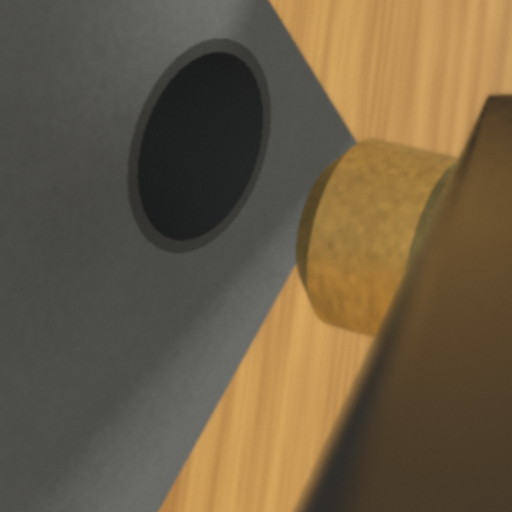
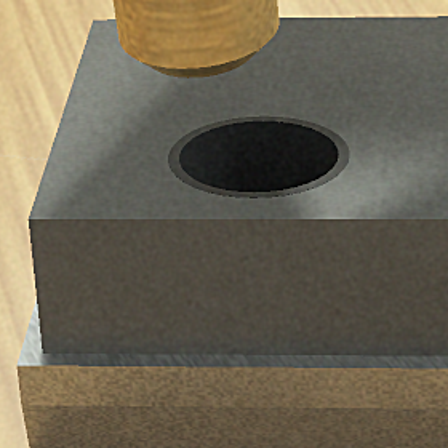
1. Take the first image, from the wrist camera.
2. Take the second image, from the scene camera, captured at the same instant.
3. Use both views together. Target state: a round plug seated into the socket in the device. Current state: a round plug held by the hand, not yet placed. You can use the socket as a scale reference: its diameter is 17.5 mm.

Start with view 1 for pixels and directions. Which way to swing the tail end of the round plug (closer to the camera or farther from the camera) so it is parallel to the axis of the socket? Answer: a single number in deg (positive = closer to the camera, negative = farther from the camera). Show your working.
Tip at (329,225)
10 mm back along its center line: (430,251)
If it were straight, that would be at (424,258)
The difference has a component of 4.4 px farther from the camera
At about 5.04 px/mm, that's 4.4 / 5.04 = 0.9 mm
Its tail end leans asin(0.9 / 10) = 5° that way, so its tip points closer to the camera
=> 5

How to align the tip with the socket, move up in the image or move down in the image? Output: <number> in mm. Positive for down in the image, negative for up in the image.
-3.1

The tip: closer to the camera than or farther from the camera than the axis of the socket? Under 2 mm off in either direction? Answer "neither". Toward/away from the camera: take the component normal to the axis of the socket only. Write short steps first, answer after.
View 1: tip at (329,225), socket at (203,147)
View 2: tip at (201,49), socket at (258,155)
Let g be the gap along the axis, d the offset away from view 1's camera, and s the offset downward in view 1
s ≈ 3.1 mm
In view 1 it looks 12.6 mm out along the axis: 0.81 g + 0.59 d - 0.01 s = 12.6
In view 2 it looks -5.8 mm across the axis (right is positive): -0.96 d - 0.28 s = -5.8
Solving: g = 11.9 mm, d = 5.1 mm
=> farther
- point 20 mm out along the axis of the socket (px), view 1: (390,208)
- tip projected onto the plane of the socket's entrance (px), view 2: (206,151)
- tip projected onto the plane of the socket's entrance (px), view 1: (224,189)

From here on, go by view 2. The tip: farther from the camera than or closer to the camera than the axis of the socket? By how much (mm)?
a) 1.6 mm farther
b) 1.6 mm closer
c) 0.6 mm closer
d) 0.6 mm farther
a

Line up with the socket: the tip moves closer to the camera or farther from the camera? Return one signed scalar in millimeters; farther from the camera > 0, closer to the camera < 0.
-1.6

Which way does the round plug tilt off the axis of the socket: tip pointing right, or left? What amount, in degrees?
right, 4°

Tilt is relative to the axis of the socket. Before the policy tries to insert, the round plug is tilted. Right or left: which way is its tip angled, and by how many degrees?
Right, 4 degrees
